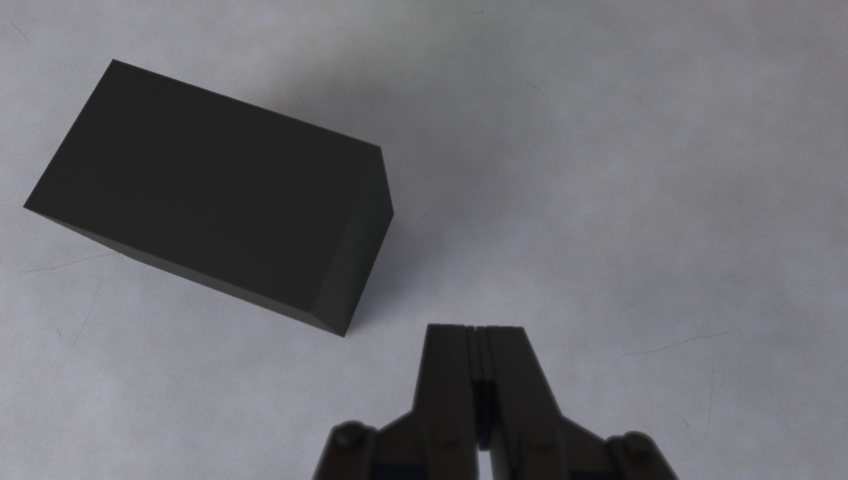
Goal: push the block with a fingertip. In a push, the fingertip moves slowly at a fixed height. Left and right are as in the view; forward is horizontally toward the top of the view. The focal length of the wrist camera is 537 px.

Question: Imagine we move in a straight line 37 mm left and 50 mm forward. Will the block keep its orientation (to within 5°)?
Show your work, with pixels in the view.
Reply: The push goes from (473, 358) to (330, 168).
In the view, it goes mostly up.
The center of mass is at (239, 211). Projected to the push's height, it's at (223, 196).
The push's line passes right of the center of mass.
Pushing up, right of the center of mass, turns it counterclockwise.
Answer: No.

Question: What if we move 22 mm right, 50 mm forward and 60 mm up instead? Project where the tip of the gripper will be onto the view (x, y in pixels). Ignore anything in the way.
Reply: (629, 11)

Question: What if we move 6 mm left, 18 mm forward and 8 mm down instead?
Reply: (448, 290)

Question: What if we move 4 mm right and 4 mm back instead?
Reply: (492, 376)

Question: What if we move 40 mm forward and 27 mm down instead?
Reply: (463, 232)

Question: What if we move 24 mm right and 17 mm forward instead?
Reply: (567, 286)
